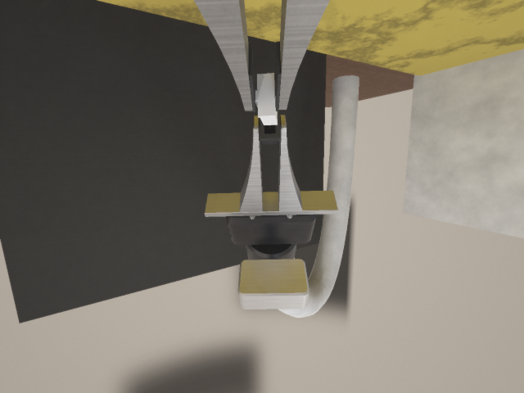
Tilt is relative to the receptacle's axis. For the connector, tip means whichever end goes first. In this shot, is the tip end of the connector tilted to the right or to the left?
It's tilted to the right.
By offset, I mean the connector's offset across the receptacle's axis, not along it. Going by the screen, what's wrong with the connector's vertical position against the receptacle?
It's low
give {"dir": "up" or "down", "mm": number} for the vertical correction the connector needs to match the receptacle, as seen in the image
{"dir": "up", "mm": 2.0}
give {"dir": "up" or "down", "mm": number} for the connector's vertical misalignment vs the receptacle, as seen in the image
{"dir": "down", "mm": 2.0}
